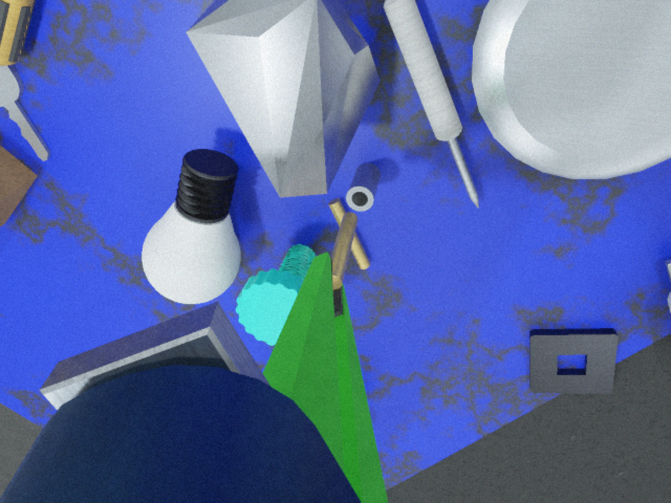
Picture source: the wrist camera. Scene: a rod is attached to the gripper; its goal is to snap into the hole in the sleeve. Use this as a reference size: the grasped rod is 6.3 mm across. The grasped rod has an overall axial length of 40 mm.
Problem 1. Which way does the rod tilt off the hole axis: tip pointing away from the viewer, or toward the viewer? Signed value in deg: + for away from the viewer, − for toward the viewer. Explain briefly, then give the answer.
Tip at (350, 218)
30 mm back along its center line: (337, 264)
If it were straight, that would be at (336, 260)
The difference has a component of 3.6 px away from the viewer
At about 2.31 px/mm, that's 3.6 / 2.31 = 1.6 mm
Its back end leans asin(1.6 / 30) = 3° that way, so its tip points toward the viewer
Answer: -3
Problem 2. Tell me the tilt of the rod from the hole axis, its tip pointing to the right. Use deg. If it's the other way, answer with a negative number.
-2
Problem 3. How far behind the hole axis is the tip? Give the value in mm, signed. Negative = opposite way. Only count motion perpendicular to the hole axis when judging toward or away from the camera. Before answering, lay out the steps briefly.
Tip at (350, 218), hole at (359, 199)
Gap along the axis ≈ 26.2 mm
Pushed straight in, it lands at (360, 189)
Its miss has a component of 8.9 px toward the viewer
Scale that way ≈ 2.02 px/mm
Offset = 8.9 / 2.02 = 4.4 mm
Answer: -4.4
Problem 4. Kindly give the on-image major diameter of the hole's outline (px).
17 px
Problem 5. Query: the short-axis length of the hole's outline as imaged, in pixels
15 px
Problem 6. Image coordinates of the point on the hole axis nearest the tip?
(349, 228)
